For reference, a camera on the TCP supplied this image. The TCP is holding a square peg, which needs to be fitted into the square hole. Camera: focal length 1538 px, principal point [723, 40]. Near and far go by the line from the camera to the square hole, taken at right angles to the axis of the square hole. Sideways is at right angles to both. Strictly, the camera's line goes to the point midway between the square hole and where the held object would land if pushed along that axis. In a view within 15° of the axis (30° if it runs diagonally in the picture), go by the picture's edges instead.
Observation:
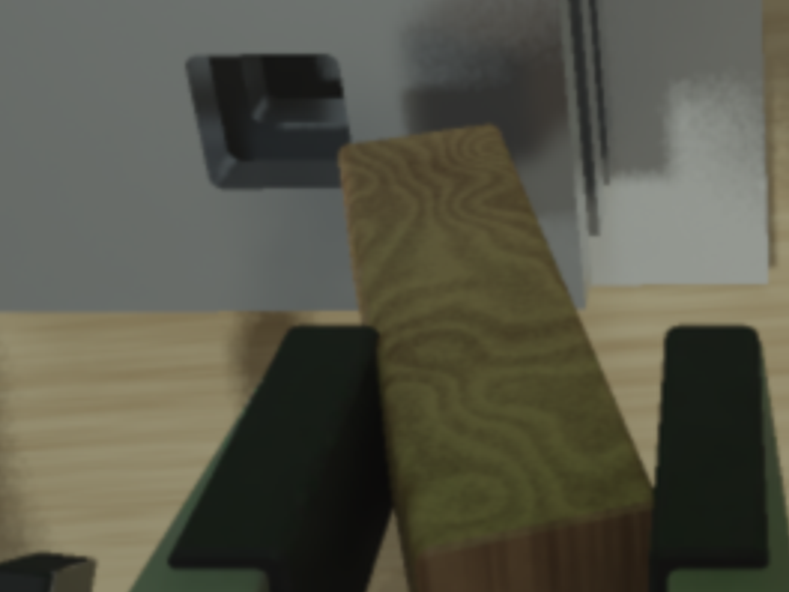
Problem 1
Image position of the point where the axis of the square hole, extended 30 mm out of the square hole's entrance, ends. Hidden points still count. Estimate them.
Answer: [188, 260]
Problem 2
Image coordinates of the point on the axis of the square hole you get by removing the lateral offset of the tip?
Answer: [239, 177]
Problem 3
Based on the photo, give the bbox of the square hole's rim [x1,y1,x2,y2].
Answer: [182, 53, 359, 189]
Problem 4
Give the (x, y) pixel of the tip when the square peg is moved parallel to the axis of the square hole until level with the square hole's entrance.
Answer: [447, 148]
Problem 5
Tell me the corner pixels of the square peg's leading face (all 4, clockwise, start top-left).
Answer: [341, 146], [495, 125], [505, 258], [357, 282]
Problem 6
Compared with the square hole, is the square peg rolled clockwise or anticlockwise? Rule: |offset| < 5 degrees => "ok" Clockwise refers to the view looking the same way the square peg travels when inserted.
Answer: ok
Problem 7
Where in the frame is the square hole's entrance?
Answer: [272, 123]
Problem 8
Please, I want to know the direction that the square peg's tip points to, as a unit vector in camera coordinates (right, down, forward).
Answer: [-0.30, -0.34, 0.89]
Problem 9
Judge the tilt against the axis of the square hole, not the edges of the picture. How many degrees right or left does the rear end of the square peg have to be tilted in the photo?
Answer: 15° left.
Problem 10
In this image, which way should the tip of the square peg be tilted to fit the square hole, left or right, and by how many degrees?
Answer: Right, 15 degrees
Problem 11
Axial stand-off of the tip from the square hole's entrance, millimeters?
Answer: 13.0 mm
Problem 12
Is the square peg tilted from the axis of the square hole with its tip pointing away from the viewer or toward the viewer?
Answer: Away
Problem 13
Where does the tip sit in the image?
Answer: [425, 204]
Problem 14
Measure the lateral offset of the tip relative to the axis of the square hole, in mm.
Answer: 21.8
